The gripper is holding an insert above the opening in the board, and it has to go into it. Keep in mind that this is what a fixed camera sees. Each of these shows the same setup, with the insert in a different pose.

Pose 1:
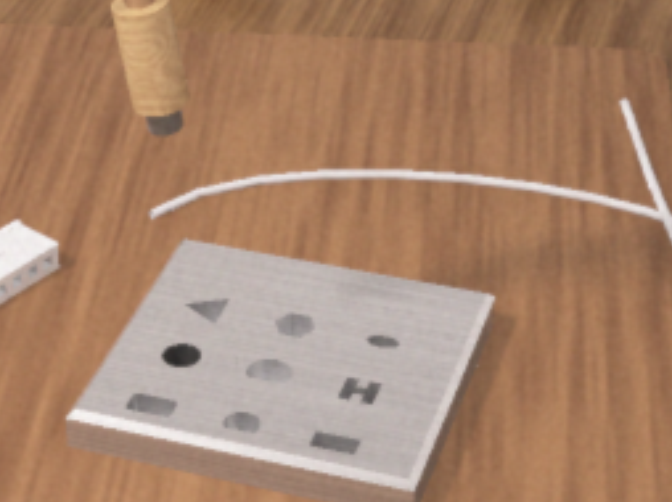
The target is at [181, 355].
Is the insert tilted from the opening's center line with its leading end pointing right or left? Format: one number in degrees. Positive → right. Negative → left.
9
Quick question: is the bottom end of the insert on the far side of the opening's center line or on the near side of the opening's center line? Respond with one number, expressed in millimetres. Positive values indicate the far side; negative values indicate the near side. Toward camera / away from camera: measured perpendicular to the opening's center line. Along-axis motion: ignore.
3.2
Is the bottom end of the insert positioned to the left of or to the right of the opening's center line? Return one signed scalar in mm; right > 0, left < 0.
-2.0
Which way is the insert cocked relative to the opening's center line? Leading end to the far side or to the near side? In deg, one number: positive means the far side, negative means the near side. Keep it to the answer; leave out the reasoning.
0
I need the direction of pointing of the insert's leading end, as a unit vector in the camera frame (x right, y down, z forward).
[0.18, 0.85, 0.49]

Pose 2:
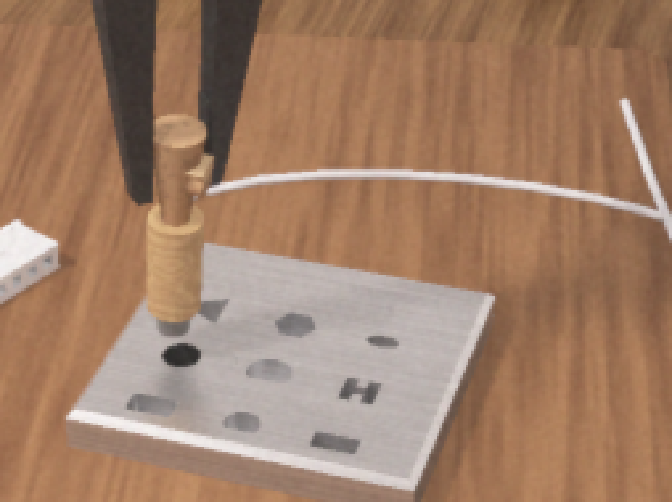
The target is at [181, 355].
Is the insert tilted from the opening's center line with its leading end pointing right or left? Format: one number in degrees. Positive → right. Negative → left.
-2
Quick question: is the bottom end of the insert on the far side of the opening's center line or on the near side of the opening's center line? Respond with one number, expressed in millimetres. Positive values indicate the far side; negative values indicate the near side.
1.9
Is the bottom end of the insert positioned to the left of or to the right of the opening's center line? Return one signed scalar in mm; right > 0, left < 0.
-1.9
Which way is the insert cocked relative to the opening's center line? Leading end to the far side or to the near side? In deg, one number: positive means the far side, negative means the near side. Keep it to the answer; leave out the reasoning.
5
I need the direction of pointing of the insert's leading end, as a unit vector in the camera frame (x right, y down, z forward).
[-0.01, 0.83, 0.56]

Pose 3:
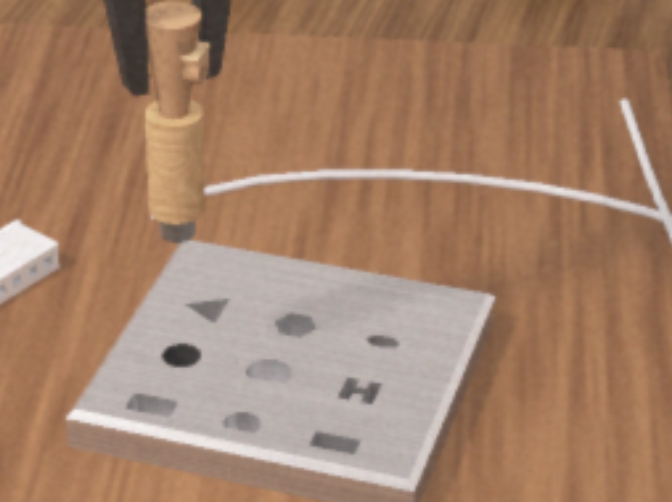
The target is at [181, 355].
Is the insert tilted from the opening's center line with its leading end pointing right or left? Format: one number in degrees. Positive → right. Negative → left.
0
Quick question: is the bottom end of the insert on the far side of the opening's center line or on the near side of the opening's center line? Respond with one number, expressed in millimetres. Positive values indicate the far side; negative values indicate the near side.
0.0
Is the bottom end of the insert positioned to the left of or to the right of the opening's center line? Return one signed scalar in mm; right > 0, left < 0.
0.0
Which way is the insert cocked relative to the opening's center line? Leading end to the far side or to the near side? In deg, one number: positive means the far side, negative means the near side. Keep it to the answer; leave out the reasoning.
0
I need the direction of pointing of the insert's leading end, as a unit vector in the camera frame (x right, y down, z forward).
[0.03, 0.87, 0.49]

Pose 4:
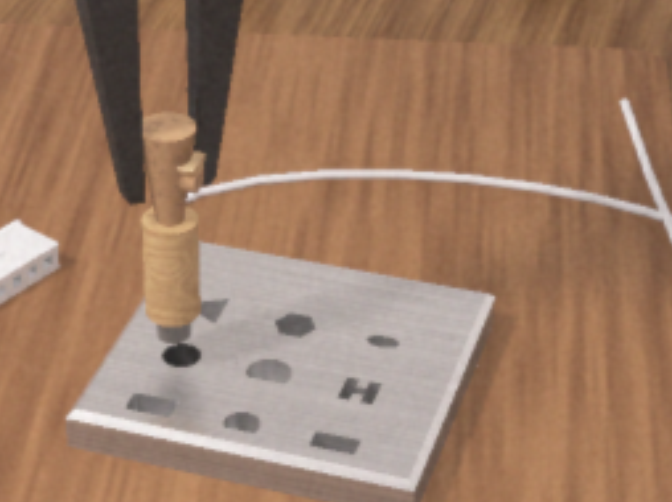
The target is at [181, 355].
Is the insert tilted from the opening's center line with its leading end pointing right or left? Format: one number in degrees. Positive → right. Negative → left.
0
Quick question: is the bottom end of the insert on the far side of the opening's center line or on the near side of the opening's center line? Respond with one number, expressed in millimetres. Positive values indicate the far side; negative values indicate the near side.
-1.5
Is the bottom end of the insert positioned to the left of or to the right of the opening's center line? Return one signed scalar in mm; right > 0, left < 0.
-1.8
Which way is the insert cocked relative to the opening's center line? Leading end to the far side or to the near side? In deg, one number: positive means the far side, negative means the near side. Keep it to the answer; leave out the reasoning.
0
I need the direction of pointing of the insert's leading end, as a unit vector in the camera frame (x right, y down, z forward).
[0.03, 0.87, 0.49]

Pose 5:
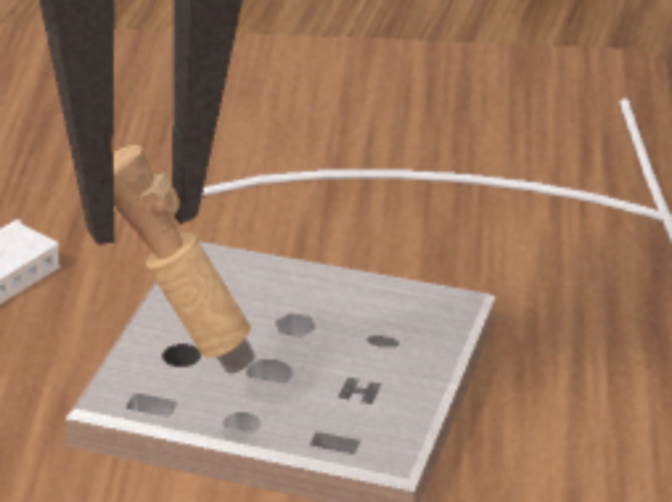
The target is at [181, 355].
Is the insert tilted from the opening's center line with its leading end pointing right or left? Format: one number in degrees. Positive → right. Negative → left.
28
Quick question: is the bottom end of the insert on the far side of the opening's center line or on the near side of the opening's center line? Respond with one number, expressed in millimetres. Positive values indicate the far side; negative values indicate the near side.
-20.4
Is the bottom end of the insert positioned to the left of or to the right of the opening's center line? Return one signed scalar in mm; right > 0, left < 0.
14.7
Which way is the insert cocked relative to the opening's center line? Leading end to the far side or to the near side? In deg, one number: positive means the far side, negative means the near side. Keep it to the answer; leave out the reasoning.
-9
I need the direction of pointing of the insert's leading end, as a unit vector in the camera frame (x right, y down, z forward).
[0.50, 0.82, 0.30]

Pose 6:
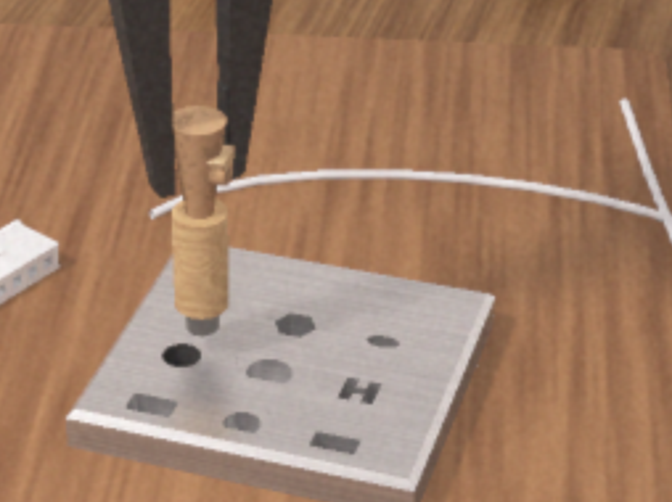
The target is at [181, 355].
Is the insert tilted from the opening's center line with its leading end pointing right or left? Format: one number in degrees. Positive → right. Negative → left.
0
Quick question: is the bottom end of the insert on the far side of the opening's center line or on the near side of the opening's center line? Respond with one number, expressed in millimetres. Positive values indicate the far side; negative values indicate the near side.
2.6
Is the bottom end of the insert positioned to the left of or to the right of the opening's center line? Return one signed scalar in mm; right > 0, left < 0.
5.6
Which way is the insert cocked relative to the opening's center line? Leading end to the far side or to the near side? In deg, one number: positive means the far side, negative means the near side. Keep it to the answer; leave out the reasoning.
0
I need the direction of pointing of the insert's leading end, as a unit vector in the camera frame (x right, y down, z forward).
[0.03, 0.87, 0.49]

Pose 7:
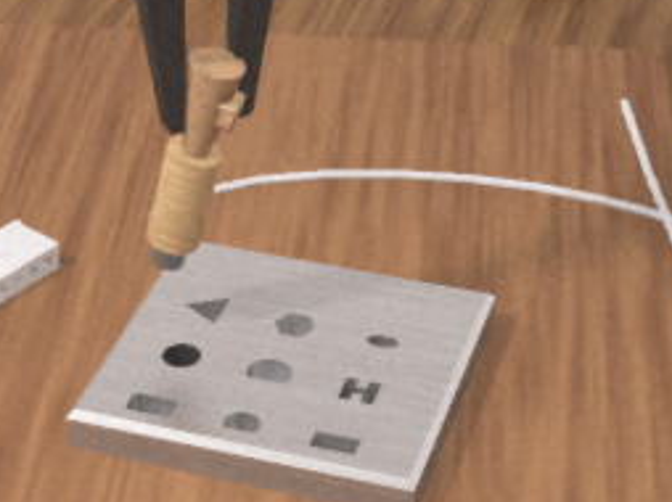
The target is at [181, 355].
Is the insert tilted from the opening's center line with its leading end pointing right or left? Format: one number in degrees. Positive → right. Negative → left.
-13
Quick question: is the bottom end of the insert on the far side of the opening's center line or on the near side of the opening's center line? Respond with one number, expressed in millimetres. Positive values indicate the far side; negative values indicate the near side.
13.2
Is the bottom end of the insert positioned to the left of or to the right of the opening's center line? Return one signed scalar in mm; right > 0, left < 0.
-2.8
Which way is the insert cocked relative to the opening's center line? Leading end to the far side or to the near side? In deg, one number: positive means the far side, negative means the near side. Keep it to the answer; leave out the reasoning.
4
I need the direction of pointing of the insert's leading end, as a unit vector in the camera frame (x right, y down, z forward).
[-0.19, 0.82, 0.53]

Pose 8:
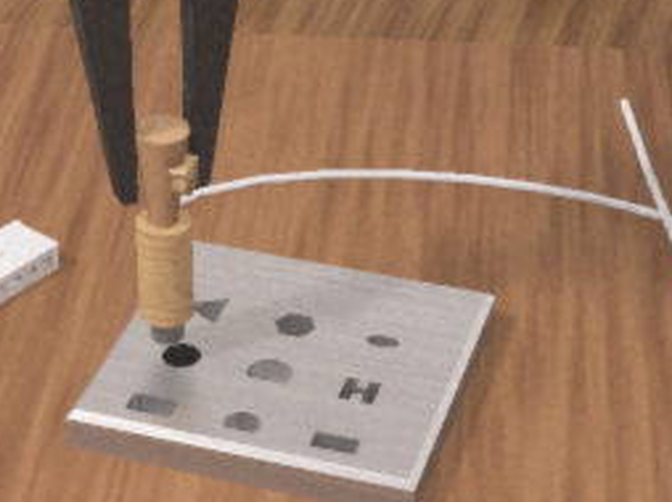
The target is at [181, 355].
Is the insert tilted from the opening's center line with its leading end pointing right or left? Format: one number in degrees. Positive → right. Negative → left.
0
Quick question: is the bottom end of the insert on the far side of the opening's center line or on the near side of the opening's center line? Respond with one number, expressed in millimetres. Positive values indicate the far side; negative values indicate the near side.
1.5
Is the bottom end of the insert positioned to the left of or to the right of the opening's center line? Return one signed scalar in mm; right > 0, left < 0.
-3.4
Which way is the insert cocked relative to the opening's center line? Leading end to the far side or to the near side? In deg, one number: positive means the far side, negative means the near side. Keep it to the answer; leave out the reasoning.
0
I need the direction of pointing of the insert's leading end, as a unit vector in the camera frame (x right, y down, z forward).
[0.03, 0.87, 0.49]
